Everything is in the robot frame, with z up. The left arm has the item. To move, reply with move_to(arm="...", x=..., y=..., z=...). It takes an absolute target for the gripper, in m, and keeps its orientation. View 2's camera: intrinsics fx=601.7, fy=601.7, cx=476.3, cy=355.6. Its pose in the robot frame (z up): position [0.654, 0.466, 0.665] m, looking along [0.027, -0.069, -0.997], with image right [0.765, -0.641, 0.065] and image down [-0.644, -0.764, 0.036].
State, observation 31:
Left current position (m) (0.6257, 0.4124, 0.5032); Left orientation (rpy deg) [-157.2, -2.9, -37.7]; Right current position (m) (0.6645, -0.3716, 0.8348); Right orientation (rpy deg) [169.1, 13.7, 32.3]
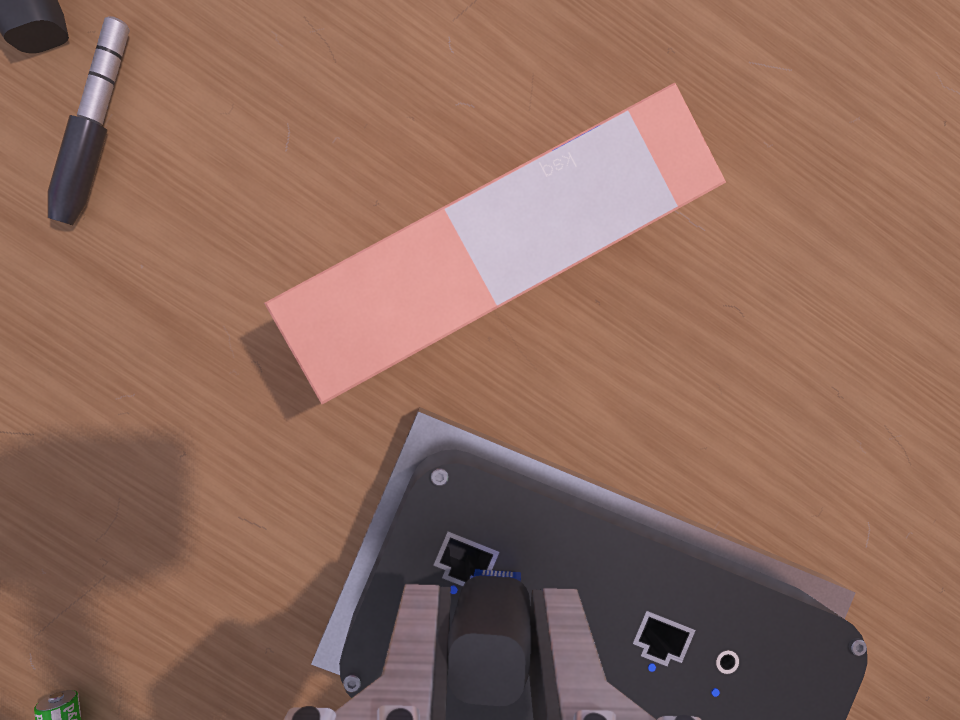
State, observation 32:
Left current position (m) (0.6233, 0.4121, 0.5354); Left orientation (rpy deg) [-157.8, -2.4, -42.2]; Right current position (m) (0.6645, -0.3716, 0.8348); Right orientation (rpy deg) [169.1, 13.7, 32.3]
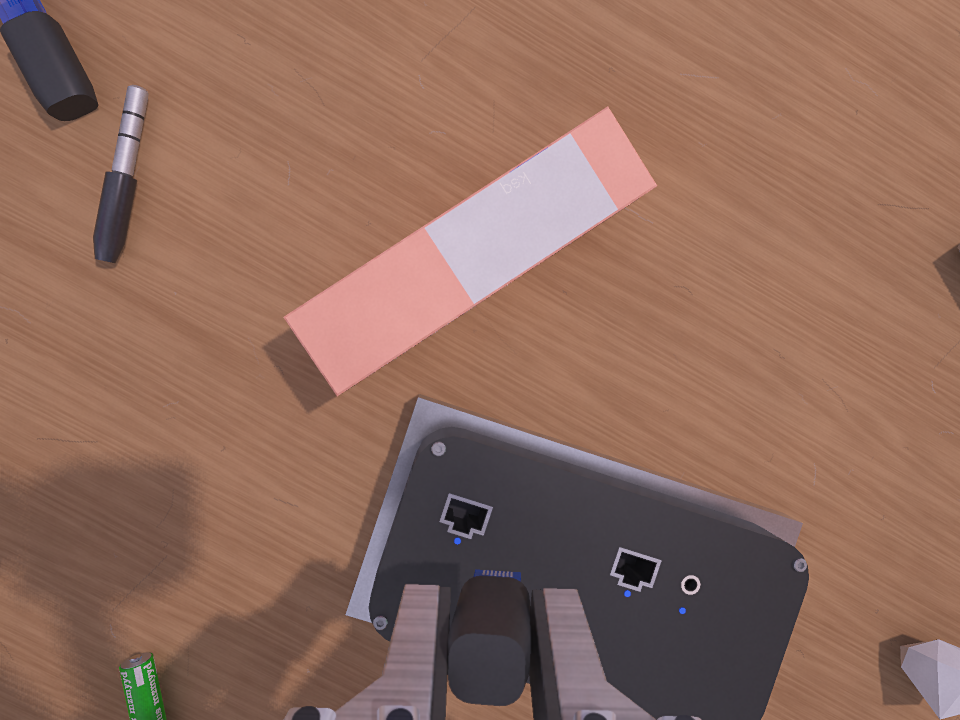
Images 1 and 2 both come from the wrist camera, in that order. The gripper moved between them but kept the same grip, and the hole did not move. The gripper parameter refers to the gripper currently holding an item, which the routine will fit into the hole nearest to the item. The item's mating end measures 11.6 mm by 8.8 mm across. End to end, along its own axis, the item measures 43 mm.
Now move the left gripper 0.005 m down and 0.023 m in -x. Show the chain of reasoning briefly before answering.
Now at (0.6233, 0.4121, 0.5354)
Move by (-0.0230, 0.0000, -0.0050)
x: 0.6233 - 0.0230 = 0.6003
y: 0.4121 + 0.0000 = 0.4121
z: 0.5354 - 0.0050 = 0.5304
=> move_to(arm="left", x=0.6003, y=0.4121, z=0.5304)

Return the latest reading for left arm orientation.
[-157.8, -2.4, -42.2]
